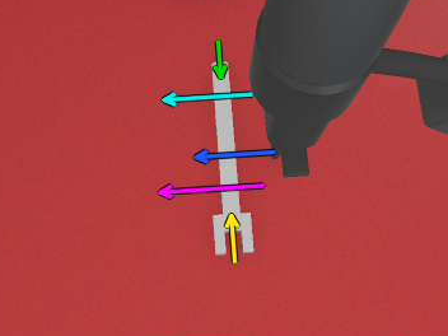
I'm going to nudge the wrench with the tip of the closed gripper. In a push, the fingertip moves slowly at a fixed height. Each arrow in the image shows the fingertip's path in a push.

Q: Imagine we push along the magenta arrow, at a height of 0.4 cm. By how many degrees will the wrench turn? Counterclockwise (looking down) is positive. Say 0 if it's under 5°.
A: -40
